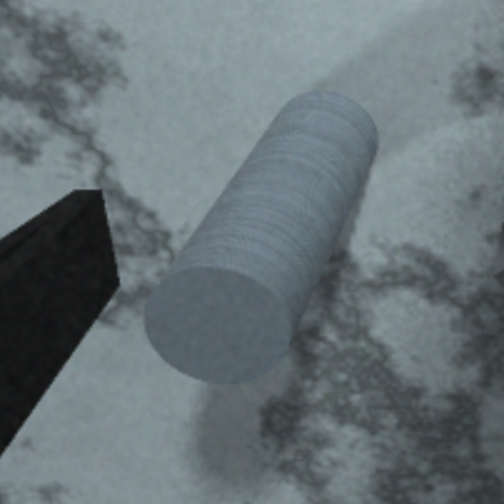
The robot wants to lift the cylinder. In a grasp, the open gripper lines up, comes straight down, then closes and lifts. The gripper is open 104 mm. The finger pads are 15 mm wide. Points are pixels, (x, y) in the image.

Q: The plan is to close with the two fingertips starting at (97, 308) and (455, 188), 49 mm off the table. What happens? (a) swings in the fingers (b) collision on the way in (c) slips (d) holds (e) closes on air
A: d
